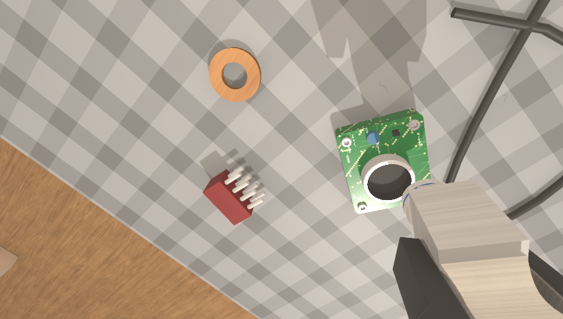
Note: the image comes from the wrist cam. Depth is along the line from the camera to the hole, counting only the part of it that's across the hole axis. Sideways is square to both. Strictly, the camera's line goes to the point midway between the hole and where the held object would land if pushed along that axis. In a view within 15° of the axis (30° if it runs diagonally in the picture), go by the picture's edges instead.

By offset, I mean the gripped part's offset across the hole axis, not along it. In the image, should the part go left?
Yes
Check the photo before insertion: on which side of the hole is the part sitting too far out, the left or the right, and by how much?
The right, 12.8 mm
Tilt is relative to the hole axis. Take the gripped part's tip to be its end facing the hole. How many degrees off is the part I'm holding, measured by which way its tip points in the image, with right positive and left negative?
2°
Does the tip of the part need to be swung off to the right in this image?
No.
